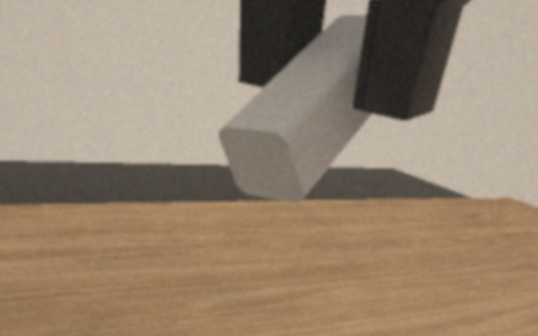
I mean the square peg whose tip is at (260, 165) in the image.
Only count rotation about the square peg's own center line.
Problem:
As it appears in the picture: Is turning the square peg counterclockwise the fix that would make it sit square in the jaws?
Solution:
No
